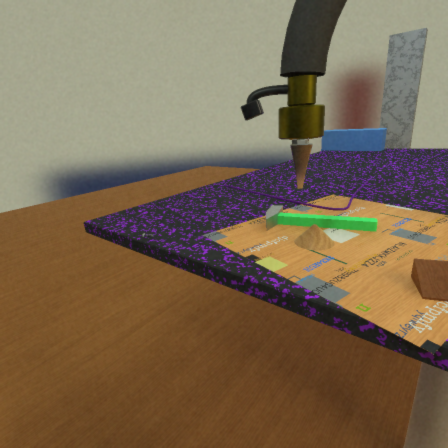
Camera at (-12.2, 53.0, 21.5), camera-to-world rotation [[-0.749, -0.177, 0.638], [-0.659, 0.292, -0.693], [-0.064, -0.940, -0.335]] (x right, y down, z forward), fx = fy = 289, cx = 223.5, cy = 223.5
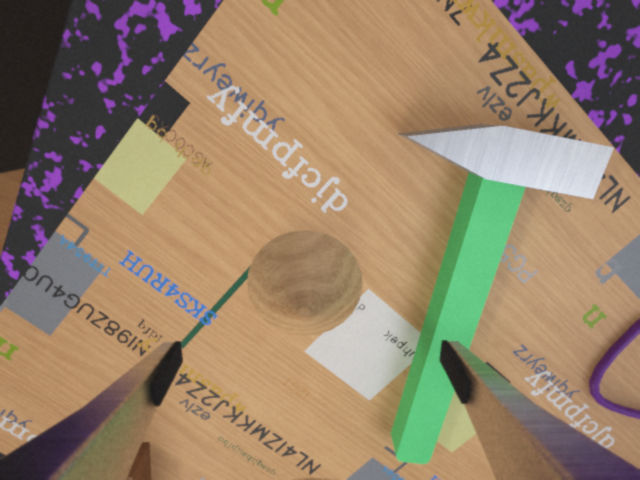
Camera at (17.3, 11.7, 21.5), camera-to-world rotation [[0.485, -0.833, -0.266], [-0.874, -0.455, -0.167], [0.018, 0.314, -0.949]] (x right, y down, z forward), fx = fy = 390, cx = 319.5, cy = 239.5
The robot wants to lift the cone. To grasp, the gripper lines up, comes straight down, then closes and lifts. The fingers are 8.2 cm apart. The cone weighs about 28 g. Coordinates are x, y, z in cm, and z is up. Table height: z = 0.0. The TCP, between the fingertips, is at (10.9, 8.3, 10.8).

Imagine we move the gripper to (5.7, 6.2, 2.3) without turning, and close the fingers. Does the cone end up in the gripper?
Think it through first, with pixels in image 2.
Open fingertips: (228, 347) and (372, 347)
Their height above the table: 2.3 cm
Way in: clear.
Between the pads: nothing. They close 1.2 cm to the side of it.
Answer: No.

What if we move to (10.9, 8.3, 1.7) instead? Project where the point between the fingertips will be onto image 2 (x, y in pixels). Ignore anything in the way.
(312, 252)

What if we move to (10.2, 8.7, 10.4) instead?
(292, 354)

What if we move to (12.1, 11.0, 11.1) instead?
(251, 288)

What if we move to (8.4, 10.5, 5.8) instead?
(242, 307)
